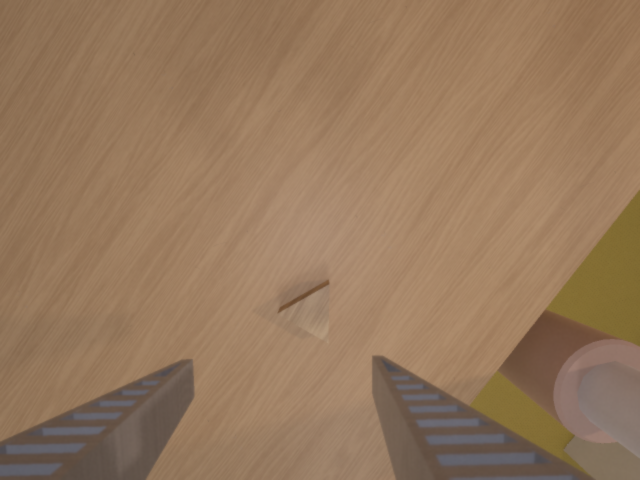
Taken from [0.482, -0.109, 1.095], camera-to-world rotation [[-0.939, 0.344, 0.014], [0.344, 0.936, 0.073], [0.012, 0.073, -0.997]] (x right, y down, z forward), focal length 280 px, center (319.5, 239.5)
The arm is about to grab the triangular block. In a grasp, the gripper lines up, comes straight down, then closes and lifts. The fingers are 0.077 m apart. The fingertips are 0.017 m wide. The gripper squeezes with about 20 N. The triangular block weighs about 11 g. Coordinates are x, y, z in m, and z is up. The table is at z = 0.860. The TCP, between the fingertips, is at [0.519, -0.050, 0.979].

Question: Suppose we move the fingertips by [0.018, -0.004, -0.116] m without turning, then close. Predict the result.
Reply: A finger hits the triangular block on the way in.
